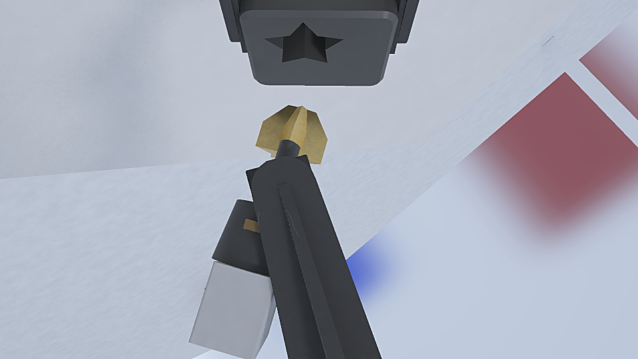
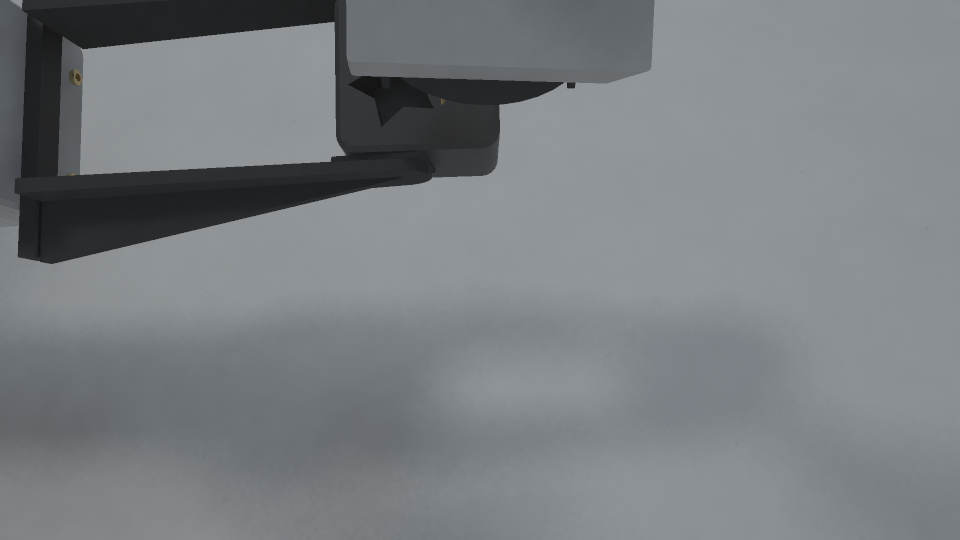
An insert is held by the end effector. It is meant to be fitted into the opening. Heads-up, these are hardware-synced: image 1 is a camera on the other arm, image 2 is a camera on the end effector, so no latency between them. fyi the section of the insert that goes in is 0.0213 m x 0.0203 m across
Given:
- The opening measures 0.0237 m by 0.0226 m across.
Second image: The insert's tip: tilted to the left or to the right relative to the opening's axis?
Left
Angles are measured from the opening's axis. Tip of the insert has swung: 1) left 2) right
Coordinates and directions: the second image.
1
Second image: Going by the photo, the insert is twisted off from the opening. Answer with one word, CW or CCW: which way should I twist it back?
CCW
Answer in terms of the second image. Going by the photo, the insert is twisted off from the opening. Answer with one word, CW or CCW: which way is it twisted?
CW
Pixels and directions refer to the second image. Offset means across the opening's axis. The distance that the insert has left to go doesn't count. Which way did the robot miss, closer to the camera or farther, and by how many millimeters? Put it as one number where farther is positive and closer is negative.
-3.2 mm
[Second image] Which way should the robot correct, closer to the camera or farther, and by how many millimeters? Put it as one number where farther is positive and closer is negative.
+3.2 mm
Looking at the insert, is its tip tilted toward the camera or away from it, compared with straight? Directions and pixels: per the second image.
away
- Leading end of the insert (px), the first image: (302,110)
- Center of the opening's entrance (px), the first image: (304,46)
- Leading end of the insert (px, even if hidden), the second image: (453,63)
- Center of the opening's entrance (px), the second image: (395,83)
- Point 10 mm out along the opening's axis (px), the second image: (390,68)
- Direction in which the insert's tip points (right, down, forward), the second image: [-0.14, -0.14, 0.98]
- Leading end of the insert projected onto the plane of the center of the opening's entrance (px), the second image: (454,83)
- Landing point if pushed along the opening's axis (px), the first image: (303,71)
